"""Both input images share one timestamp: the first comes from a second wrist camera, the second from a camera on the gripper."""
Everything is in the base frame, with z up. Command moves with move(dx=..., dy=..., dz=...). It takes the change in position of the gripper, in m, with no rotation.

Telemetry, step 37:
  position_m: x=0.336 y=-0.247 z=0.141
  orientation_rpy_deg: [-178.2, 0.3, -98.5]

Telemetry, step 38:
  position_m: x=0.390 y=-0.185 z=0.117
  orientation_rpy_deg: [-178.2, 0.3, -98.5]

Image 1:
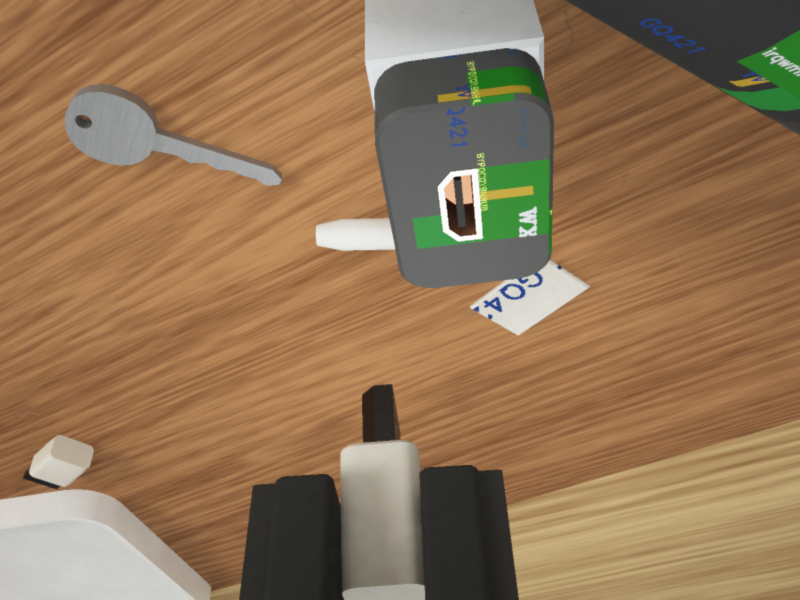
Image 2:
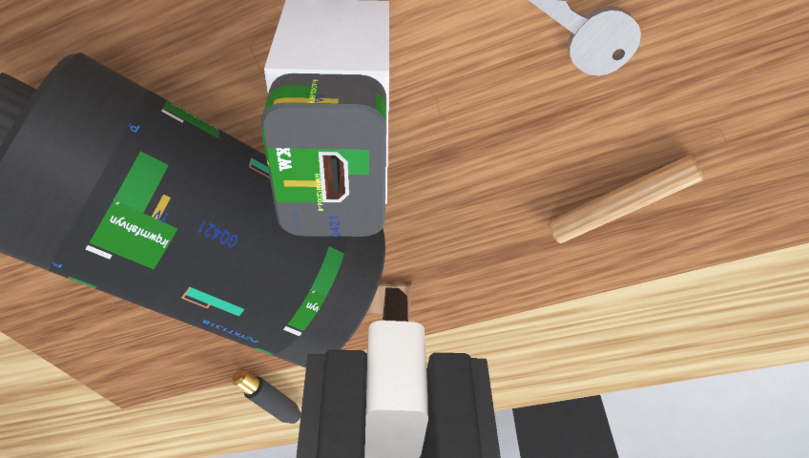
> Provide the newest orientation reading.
[-178.2, 0.3, -98.5]
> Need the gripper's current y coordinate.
-0.185
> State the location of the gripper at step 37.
x=0.336 y=-0.247 z=0.141
